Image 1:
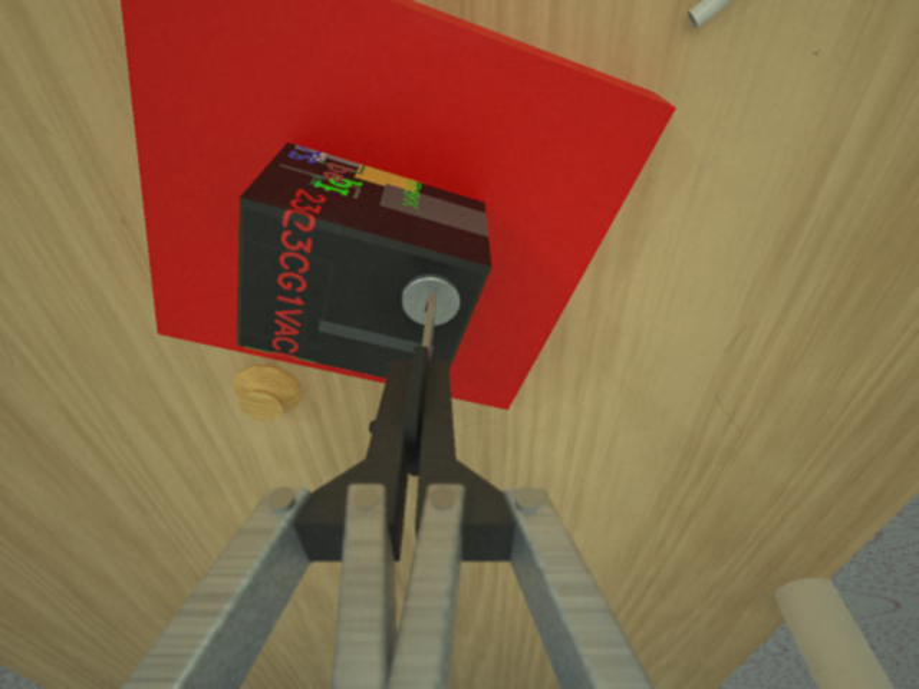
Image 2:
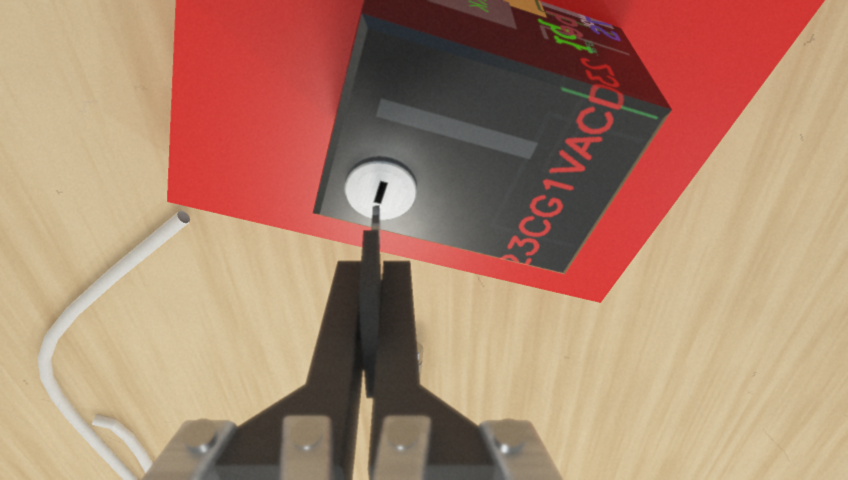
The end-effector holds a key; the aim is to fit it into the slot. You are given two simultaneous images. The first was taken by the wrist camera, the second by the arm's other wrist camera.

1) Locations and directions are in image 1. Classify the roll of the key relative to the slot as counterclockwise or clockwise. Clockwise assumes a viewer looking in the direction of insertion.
counterclockwise
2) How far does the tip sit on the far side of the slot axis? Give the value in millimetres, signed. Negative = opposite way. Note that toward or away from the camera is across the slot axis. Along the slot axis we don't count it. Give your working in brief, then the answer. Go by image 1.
Image 1: tip at (433, 295), slot at (430, 303)
Image 2: tip at (376, 208), slot at (380, 192)
Let g be the gap along the axis, d the offset away from image 1's camera, and s the offset to the right in image 1
s ≈ 0.8 mm
In image 1 it looks -2.3 mm out along the axis: 0.57 g + 0.82 d = -2.3
In image 2 it looks 4.1 mm out along the axis: 0.6 g - 0.8 d + 0.02 s = 4.1
Solving: g = 1.6 mm, d = -3.9 mm
Answer: -3.9
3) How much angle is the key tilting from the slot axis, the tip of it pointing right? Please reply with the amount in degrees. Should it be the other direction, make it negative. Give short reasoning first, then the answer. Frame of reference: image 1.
Tip at (433, 295)
50 mm back along its center line: (415, 444)
If it were straight, that would be at (425, 423)
The difference has a component of 8.5 px left
At about 4.47 px/mm, that's 8.5 / 4.47 = 1.9 mm
Its tail end leans asin(1.9 / 50) = 2° that way, so its tip points right
Answer: +2
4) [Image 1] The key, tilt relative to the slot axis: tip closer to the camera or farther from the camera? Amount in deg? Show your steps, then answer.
Tip at (433, 295)
50 mm back along its center line: (415, 444)
If it were straight, that would be at (425, 423)
The difference has a component of 24.2 px farther from the camera
At about 2.89 px/mm, that's 24.2 / 2.89 = 8.4 mm
Its tail end leans asin(8.4 / 50) = 10° that way, so its tip points closer to the camera
Answer: 10° closer
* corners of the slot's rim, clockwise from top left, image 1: (430, 293), (437, 294), (430, 313), (424, 311)
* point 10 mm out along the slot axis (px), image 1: (429, 322)
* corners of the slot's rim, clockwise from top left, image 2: (380, 180), (388, 182), (381, 204), (372, 202)
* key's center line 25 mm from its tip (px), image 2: (374, 265)
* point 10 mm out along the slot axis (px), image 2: (378, 218)
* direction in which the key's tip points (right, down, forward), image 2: [-0.05, -0.52, 0.85]
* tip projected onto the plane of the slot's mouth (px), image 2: (376, 204)
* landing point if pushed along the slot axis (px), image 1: (433, 292)
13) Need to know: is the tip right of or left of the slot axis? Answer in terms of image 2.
left
